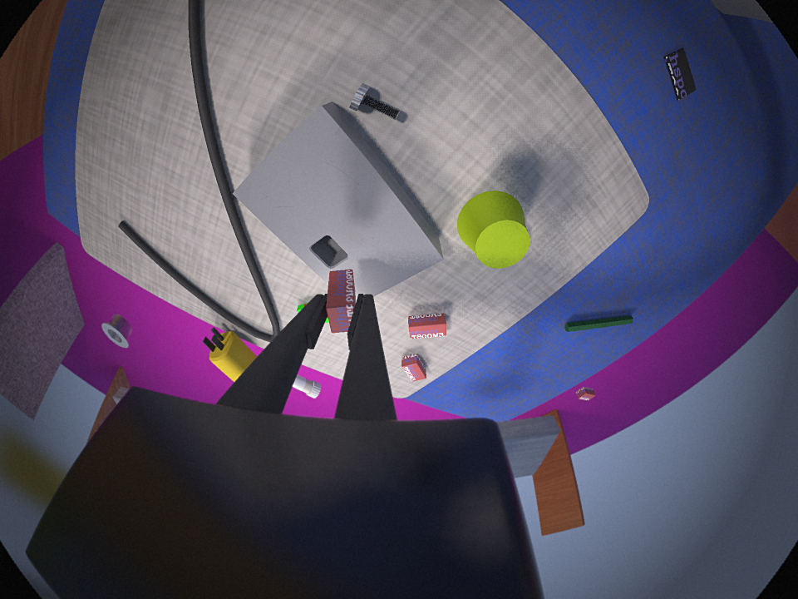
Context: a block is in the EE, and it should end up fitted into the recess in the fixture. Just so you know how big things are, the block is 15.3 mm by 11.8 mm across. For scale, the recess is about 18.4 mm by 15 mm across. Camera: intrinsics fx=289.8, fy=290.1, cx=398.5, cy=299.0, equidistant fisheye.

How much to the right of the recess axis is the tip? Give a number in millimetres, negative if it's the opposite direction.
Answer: 11.4
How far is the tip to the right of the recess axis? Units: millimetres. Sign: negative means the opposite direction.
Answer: 11.4
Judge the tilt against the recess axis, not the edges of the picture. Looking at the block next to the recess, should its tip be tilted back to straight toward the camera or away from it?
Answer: Its tip should be tilted back toward the camera.
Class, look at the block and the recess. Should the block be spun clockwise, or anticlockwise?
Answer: anticlockwise
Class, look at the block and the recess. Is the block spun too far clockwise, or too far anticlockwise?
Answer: clockwise
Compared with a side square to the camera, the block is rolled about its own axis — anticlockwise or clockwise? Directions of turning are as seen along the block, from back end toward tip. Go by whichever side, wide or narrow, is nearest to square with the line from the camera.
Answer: Anticlockwise
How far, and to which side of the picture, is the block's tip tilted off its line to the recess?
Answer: 5° to the left
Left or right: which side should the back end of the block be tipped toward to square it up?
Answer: Left
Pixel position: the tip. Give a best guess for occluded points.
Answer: (342, 282)
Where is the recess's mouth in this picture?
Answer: (329, 252)
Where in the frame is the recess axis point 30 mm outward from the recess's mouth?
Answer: (318, 286)
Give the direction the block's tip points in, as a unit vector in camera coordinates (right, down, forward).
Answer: [-0.14, -0.60, 0.79]
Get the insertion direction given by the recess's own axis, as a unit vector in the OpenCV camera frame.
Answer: [0.00, -0.69, 0.72]
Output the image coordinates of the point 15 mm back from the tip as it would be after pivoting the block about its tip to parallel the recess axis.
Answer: (338, 302)
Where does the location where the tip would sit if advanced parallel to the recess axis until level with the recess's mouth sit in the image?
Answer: (348, 256)
